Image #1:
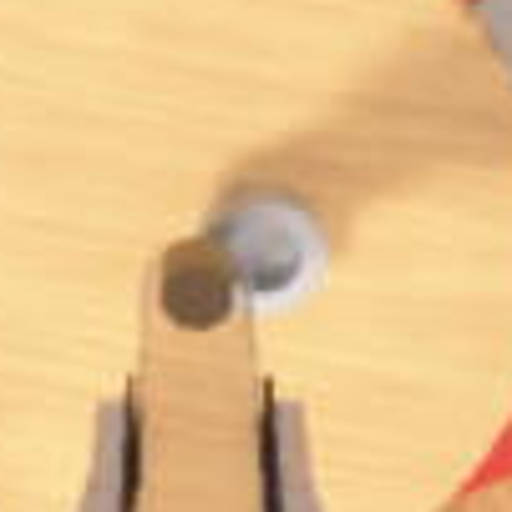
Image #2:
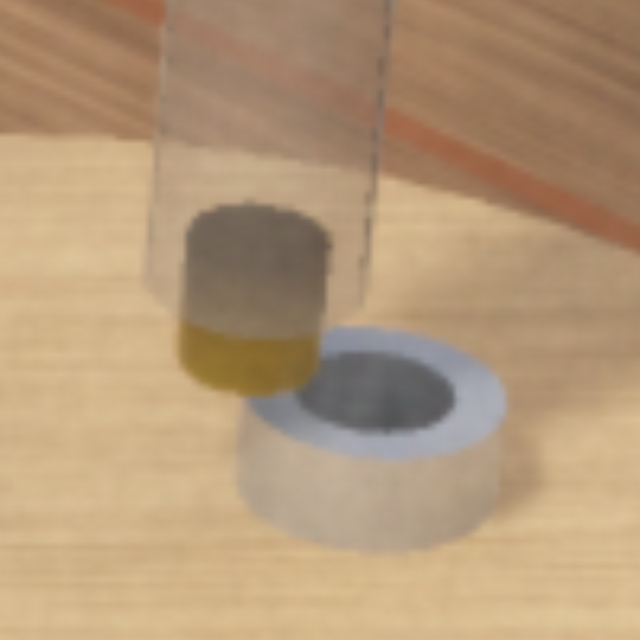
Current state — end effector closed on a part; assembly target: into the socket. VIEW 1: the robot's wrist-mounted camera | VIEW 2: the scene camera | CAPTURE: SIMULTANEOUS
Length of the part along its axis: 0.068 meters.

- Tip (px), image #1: (196, 265)
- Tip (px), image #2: (247, 362)
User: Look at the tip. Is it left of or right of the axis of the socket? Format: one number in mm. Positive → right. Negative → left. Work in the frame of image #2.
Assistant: -7.6
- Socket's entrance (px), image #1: (262, 259)
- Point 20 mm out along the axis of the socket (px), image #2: (405, 87)
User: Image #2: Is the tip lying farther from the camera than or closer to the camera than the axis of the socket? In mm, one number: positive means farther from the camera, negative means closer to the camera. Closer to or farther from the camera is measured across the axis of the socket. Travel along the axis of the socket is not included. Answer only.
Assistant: -2.6
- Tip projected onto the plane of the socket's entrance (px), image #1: (196, 255)
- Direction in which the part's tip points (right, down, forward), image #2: [-0.10, 0.94, 0.34]
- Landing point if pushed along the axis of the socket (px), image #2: (243, 401)
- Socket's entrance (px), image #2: (374, 392)
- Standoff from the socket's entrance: 2.6 mm
